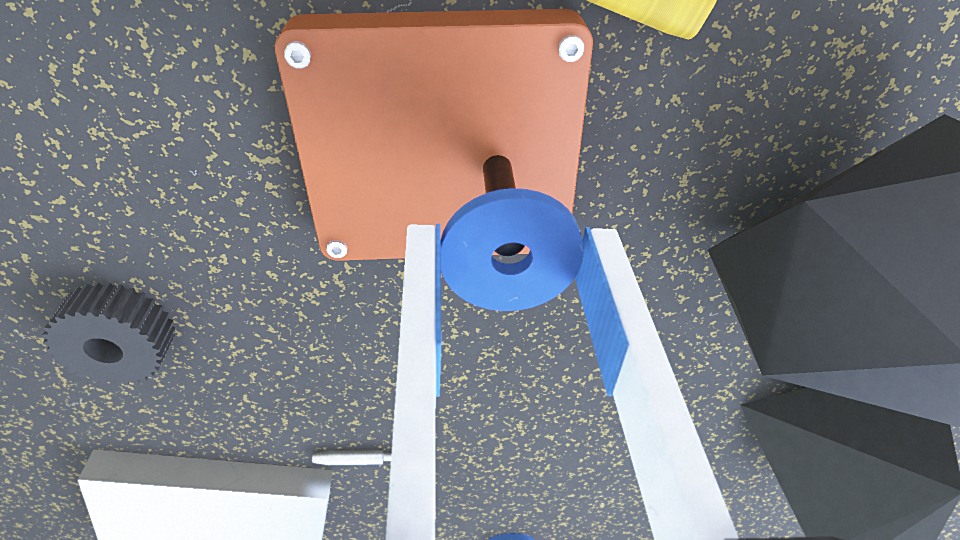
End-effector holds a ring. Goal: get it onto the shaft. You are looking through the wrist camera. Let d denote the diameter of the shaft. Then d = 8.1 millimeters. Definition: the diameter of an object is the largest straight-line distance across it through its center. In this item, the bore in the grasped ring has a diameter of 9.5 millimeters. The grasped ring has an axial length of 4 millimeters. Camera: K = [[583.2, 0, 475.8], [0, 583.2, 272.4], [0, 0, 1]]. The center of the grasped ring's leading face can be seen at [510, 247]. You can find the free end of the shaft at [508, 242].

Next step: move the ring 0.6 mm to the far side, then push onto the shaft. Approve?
No. That move goes the wrong way. Shift the ring 0.6 mm to the near side. Then guide it straight on.
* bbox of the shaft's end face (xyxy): [491, 228, 525, 256]
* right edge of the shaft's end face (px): [525, 240]
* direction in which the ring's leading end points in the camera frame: [-0.05, -0.65, 0.76]
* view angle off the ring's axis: 38°
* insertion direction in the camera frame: [-0.05, -0.64, 0.76]
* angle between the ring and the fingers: 0°
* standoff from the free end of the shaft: 1.2 mm
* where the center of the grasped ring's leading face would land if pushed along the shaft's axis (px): [509, 244]
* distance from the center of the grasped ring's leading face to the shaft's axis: 0.6 mm
